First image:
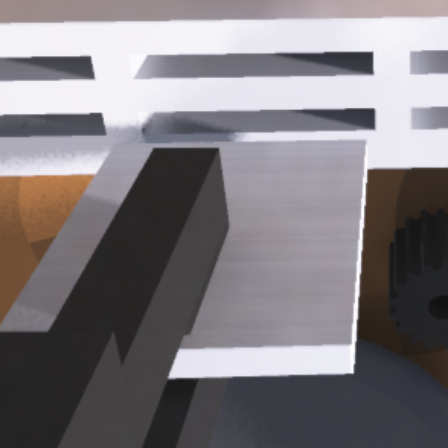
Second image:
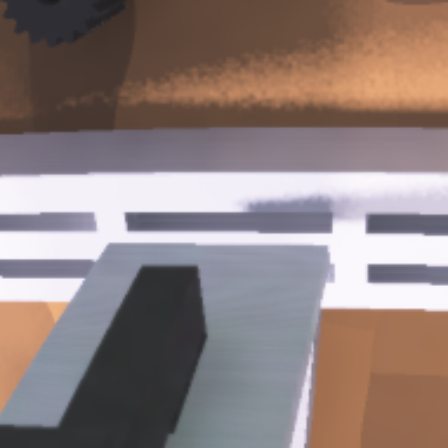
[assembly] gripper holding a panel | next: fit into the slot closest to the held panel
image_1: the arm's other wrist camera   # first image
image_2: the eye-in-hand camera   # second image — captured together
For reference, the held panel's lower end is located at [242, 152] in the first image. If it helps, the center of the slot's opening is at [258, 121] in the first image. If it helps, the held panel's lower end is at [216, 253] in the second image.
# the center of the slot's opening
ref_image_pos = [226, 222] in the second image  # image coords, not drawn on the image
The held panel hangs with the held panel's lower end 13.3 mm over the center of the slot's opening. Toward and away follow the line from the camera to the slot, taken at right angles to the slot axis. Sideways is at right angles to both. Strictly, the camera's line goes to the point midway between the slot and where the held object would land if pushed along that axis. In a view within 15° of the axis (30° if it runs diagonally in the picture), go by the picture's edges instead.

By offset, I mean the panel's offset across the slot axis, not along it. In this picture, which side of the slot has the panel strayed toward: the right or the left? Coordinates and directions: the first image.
It has strayed toward the left.

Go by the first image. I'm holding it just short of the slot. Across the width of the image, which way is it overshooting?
To the left.

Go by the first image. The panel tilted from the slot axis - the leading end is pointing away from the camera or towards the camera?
Away

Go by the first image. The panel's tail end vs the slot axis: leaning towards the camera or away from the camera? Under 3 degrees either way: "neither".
neither
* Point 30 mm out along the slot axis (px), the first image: [235, 202]
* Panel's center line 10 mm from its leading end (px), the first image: [233, 178]
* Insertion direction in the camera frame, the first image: [-0.04, -0.50, 0.86]
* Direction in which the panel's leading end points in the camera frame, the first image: [-0.04, -0.47, 0.88]
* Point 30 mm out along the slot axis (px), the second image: [189, 293]
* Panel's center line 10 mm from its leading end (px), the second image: [204, 279]
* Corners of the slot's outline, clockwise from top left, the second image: [123, 212], [332, 212], [333, 233], [126, 232]
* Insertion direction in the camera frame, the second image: [0.04, -0.50, 0.86]
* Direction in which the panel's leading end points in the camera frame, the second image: [0.04, -0.53, 0.84]
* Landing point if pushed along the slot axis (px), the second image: [231, 224]
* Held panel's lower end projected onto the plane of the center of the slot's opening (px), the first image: [252, 119]

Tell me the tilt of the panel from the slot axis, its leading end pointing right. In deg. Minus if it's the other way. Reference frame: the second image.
-1

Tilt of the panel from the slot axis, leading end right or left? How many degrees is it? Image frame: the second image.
1 degree left
